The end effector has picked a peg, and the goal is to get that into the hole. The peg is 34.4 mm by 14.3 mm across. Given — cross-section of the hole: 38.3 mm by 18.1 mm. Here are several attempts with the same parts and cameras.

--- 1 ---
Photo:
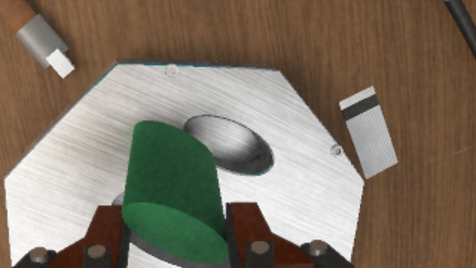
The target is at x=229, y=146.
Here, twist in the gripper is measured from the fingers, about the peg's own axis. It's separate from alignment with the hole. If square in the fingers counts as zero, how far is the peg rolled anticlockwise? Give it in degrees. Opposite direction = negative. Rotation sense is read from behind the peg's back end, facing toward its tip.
-32

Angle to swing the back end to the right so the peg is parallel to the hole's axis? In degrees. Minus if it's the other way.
6

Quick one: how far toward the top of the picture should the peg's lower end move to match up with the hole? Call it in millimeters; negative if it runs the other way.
-0.8
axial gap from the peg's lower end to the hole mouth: 2.0 mm

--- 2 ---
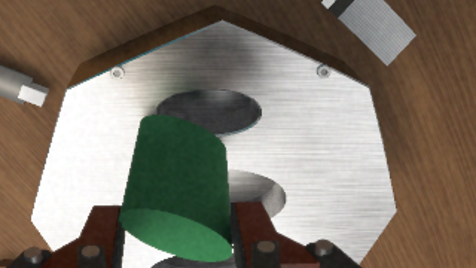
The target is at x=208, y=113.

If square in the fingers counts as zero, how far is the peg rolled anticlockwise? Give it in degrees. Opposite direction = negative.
-25

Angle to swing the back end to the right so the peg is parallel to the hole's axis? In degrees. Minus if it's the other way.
4

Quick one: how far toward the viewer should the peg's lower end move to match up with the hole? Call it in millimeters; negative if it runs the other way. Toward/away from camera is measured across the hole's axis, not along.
7.2
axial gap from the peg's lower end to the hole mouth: 3.2 mm

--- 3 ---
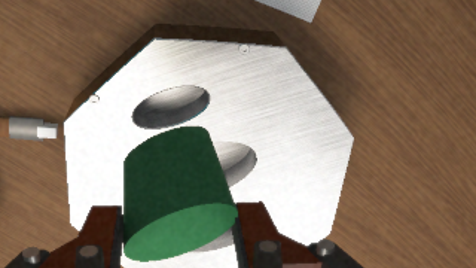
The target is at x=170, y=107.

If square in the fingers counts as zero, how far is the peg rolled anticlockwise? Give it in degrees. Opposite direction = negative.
21

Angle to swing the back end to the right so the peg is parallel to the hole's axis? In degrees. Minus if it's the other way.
-4

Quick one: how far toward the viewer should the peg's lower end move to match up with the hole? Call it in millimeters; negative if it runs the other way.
-6.0
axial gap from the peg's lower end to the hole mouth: 57.1 mm

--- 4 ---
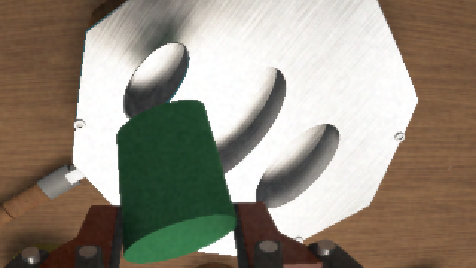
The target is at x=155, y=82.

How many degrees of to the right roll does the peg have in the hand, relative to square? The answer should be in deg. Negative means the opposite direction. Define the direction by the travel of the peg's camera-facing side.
-20

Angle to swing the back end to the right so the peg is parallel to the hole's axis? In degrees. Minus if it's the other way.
-4

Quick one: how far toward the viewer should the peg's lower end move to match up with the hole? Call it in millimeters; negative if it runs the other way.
3.7
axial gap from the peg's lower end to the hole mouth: 27.6 mm

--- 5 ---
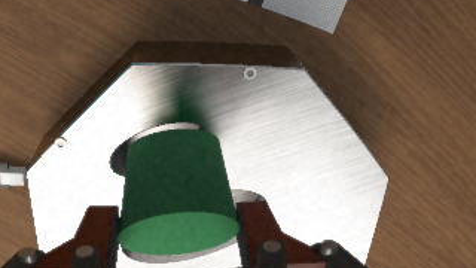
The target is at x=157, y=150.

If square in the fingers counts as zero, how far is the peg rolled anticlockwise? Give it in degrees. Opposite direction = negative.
5

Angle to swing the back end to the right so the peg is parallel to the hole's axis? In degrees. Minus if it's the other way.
-1

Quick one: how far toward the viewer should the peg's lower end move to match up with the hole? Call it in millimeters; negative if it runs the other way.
-1.9
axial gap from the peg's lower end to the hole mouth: 0.4 mm

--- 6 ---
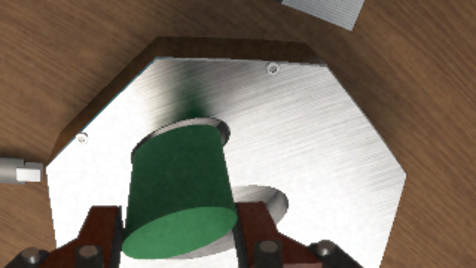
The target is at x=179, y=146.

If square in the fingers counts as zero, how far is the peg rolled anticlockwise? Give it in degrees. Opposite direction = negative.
20

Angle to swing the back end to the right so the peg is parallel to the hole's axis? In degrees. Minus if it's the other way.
0

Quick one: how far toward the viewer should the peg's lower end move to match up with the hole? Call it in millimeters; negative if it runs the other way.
-0.1
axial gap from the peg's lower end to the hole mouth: 0.7 mm

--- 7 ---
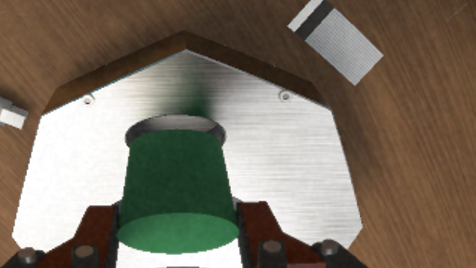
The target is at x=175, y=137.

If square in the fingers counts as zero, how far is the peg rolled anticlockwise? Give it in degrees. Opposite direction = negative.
0

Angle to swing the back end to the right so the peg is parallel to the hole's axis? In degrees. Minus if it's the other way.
0

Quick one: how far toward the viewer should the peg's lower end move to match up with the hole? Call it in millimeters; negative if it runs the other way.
0.0
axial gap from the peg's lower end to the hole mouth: 8.0 mm

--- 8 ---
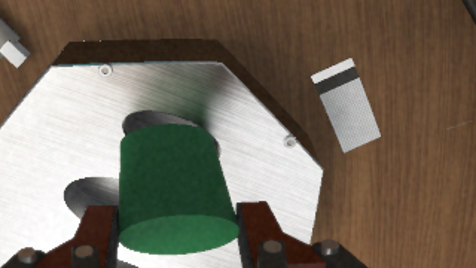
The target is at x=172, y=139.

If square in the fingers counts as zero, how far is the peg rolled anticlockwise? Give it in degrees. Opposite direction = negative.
0

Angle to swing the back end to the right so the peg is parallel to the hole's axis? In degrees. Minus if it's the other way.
-6

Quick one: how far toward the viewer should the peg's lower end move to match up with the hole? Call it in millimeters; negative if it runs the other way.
-1.2
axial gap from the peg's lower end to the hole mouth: 4.5 mm
